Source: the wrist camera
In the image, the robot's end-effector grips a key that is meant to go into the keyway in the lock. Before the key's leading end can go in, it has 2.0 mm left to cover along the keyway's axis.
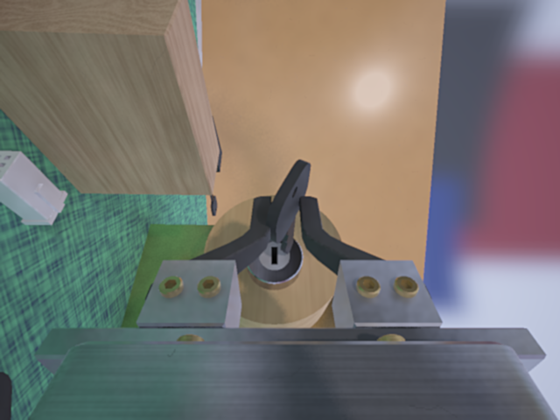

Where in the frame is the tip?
(286, 251)

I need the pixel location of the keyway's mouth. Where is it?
(274, 255)

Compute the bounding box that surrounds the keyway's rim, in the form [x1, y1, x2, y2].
[271, 246, 277, 264]

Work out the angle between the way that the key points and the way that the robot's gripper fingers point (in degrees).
67°

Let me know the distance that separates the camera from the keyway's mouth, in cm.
13.8 cm

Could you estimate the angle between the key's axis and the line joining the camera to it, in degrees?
21°

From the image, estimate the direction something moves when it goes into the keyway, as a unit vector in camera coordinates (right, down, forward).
[-0.03, 0.55, 0.84]

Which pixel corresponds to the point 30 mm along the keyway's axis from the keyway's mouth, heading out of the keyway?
(275, 222)

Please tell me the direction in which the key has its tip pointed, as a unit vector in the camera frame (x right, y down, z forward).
[0.00, 0.48, 0.88]

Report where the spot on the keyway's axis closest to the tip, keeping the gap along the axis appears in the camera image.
(274, 253)

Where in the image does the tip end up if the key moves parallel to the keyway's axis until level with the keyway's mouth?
(286, 252)

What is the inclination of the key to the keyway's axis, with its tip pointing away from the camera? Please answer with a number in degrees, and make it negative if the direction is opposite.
5

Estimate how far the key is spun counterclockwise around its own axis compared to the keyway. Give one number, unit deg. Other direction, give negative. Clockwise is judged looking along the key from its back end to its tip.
-27

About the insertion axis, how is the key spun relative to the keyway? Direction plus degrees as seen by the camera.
CW 27°

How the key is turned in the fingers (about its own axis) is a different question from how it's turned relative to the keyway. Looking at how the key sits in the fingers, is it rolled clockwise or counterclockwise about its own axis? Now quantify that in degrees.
clockwise, 27°

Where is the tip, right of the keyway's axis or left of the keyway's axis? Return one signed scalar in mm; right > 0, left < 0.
5.6

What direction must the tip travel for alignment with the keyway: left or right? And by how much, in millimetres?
left, 5.6 mm

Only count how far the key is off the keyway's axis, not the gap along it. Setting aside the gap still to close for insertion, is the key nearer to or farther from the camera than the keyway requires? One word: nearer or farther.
farther
